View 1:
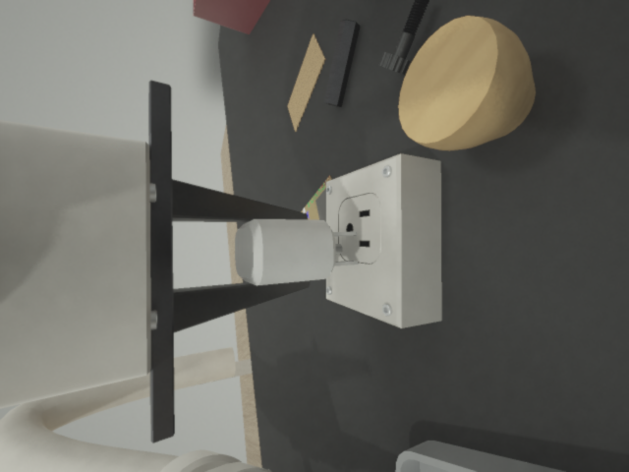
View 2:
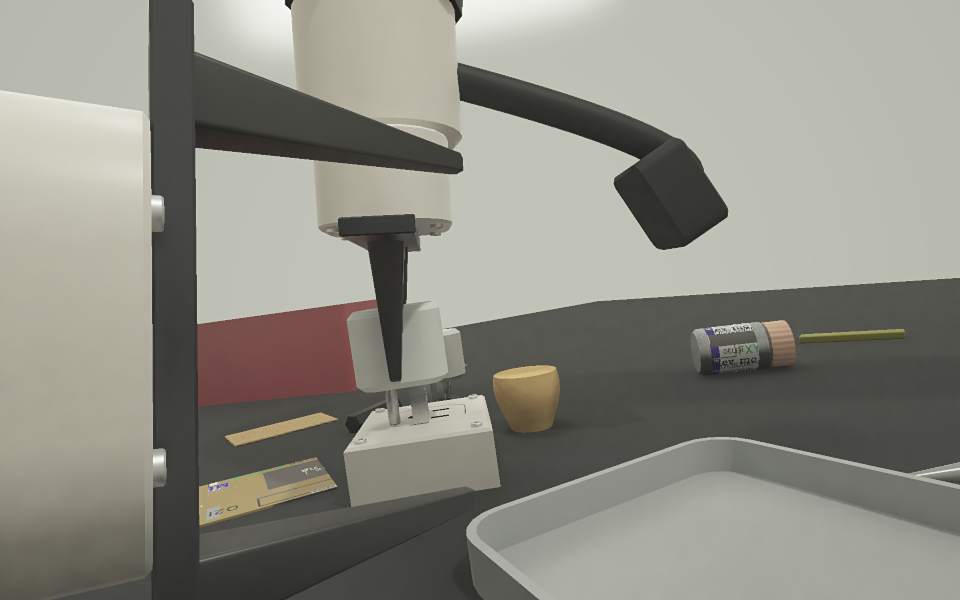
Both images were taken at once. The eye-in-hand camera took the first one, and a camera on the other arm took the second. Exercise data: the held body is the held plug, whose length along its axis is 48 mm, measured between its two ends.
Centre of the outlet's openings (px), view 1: x=357, y=229
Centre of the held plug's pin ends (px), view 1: x=347, y=248
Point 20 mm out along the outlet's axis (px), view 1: x=316, y=228
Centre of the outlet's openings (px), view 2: x=428, y=414
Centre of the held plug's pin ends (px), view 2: x=409, y=421
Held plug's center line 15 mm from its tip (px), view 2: x=404, y=385
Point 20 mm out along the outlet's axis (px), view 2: x=422, y=368
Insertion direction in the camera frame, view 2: [0.14, 0.99, 0.03]
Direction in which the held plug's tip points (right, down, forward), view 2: [0.14, 0.99, 0.05]
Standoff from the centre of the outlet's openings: 0 mm
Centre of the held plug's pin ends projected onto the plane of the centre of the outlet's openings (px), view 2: x=409, y=422
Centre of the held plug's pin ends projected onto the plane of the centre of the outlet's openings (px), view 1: x=347, y=248

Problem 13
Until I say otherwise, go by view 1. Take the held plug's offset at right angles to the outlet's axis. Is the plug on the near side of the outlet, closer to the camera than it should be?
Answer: No

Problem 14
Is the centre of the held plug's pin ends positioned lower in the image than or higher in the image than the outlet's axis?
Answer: Lower

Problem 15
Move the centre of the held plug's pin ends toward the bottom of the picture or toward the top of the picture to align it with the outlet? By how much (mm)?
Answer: Up, 9 mm

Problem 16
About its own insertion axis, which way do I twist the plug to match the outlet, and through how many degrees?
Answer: Clockwise, through 3 degrees.

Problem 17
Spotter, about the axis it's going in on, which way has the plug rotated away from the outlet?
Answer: Counterclockwise

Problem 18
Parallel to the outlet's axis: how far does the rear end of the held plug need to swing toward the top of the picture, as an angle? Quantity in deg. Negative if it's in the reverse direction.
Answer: +1

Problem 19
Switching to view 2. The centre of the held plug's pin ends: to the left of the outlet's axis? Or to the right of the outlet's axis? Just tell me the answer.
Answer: Left

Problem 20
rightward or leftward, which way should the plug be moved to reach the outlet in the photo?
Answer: rightward
